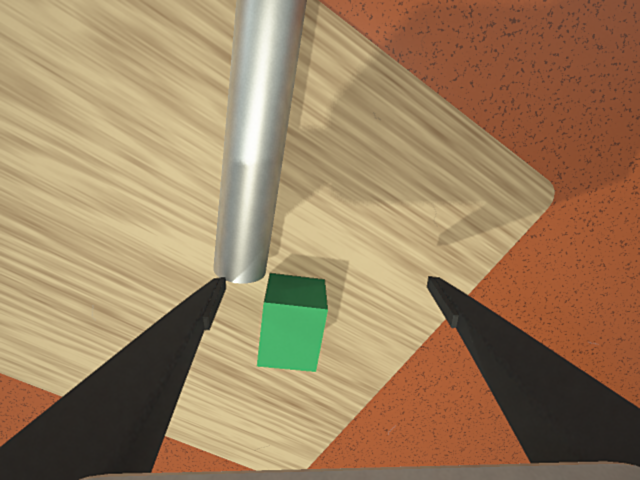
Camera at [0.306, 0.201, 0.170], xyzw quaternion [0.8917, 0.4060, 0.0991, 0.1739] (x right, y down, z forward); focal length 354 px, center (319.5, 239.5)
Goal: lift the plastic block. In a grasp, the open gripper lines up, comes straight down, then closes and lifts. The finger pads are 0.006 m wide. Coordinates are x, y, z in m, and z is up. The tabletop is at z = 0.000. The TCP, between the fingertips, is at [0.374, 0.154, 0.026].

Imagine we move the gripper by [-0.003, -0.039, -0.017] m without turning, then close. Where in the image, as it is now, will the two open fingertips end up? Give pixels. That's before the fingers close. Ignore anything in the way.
[178, 304] and [354, 303]

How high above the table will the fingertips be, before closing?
0.008 m

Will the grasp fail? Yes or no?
No

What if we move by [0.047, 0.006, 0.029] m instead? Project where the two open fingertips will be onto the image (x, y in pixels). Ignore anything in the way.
[303, 379] and [519, 375]

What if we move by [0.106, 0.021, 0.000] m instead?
[395, 387] and [563, 384]

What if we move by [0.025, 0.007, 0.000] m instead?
[274, 308] and [466, 306]

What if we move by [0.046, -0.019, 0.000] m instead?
[266, 362] and [446, 359]

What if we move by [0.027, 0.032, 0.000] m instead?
[316, 279] and [513, 278]
